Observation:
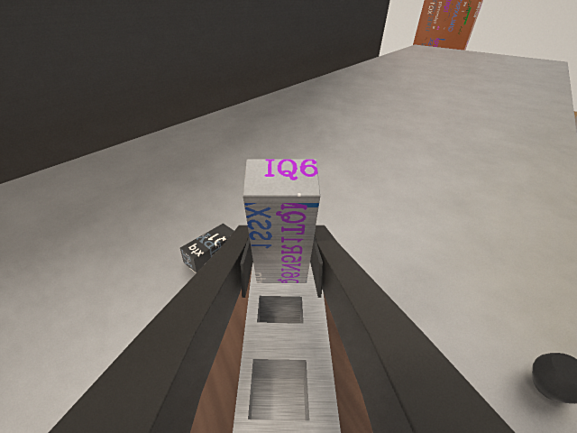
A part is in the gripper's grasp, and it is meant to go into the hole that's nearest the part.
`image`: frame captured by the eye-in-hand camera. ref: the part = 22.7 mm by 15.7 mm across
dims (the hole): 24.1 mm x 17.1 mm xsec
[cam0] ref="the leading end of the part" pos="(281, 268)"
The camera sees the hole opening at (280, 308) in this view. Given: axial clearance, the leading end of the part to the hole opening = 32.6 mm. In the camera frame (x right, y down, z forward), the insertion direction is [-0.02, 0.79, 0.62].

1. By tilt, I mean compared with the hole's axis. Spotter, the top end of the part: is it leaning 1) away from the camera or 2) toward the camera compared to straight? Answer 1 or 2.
2

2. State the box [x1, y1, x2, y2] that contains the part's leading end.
[256, 253, 306, 283]

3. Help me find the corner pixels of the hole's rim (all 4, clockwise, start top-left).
(259, 295), (302, 296), (303, 323), (256, 322)

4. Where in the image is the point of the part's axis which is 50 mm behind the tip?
(281, 198)

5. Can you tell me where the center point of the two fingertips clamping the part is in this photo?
(281, 238)

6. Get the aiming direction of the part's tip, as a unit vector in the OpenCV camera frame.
[0.00, 0.59, 0.81]

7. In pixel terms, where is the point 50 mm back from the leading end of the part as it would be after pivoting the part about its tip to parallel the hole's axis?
(285, 174)

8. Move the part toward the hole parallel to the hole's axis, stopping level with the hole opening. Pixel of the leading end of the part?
(280, 309)
